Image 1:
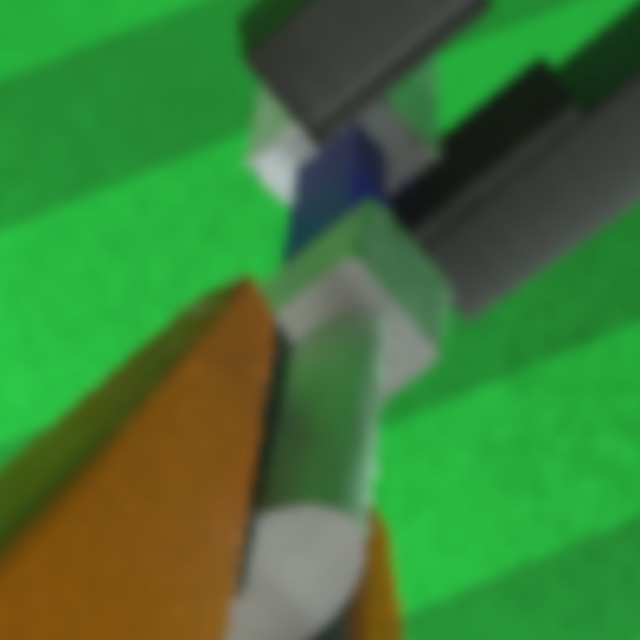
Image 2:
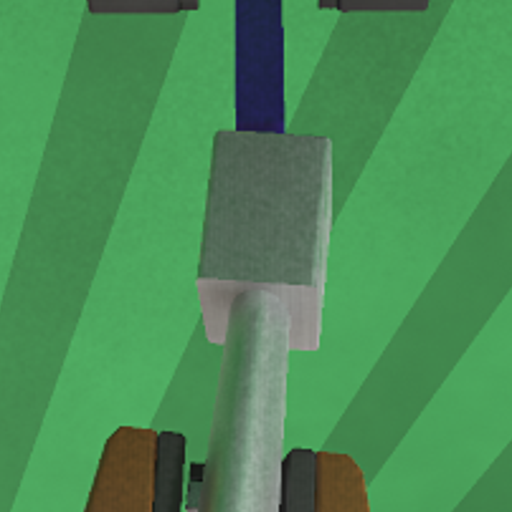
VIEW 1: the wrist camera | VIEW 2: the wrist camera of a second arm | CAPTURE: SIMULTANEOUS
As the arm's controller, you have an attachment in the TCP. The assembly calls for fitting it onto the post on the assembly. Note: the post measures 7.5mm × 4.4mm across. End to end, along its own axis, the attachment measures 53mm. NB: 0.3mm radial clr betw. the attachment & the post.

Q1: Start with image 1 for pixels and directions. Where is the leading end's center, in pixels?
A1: [351, 291]
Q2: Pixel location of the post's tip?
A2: [331, 271]
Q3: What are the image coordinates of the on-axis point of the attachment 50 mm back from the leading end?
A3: [255, 577]
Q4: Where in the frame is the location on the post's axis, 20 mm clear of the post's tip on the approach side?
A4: [320, 381]
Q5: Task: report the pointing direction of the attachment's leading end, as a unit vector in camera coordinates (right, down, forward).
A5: [0.13, -0.33, 0.93]
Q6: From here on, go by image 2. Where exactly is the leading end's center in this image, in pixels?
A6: [275, 172]
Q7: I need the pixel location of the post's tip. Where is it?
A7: [260, 145]
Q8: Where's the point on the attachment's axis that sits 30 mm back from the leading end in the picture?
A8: [241, 486]
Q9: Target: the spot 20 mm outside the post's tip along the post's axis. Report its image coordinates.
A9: [262, 346]
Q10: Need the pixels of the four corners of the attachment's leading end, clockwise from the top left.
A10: [213, 127], [332, 134], [332, 212], [224, 205]
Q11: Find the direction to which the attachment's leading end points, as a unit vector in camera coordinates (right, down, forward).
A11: [0.10, -0.97, 0.22]
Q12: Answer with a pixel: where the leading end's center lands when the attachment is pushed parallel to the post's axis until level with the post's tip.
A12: [275, 138]
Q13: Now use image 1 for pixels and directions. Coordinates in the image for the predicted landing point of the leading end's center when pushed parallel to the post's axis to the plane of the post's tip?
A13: [352, 274]
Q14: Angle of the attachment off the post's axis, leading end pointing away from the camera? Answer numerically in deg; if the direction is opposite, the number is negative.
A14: 4
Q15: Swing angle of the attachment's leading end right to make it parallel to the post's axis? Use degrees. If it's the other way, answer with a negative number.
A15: -5
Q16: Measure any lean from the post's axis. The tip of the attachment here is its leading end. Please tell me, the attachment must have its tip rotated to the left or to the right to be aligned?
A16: To the left.
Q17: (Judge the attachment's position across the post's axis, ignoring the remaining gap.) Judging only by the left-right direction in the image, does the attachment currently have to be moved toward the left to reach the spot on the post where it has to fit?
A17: Yes
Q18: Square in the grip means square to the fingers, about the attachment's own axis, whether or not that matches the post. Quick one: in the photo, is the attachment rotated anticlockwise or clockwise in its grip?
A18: It's rotated anticlockwise in its grip.
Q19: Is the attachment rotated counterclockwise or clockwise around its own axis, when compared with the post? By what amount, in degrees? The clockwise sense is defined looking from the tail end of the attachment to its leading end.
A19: Counterclockwise, 2°
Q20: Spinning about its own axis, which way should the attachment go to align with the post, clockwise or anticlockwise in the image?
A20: It should go clockwise.
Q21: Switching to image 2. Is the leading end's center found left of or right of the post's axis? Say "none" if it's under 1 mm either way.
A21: Right
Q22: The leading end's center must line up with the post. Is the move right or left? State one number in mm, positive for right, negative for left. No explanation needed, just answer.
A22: -1.4
